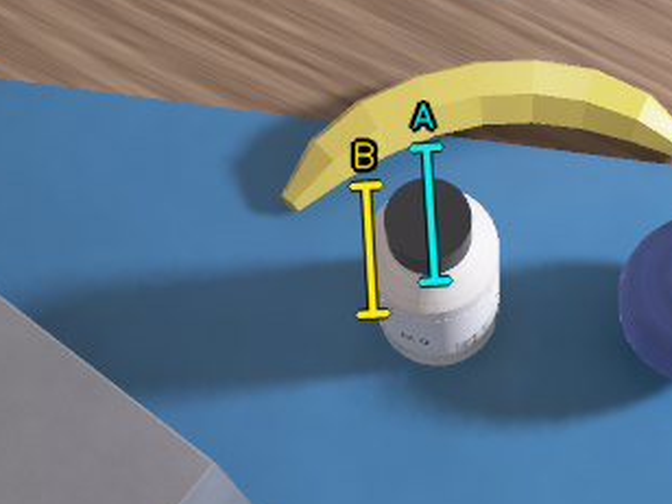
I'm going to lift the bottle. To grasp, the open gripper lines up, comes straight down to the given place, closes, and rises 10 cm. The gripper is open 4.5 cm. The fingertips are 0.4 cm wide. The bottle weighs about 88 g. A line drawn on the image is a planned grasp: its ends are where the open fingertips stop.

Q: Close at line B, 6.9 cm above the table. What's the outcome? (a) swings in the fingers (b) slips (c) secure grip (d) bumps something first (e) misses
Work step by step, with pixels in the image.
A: Open fingertips: (365, 185) and (373, 314)
Way in: clear.
The fingers overlap it by 0.2 cm from their tips.
They meet a corner or a slope.
That's too steep for friction to hold.
Answer: b
